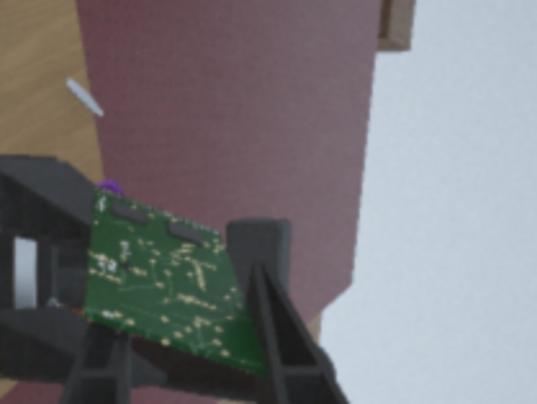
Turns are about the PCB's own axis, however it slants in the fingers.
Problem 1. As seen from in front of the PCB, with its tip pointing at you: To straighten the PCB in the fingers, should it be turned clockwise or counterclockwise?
Clockwise
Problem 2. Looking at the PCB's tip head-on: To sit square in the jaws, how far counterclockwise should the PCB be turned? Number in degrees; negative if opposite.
-22.5
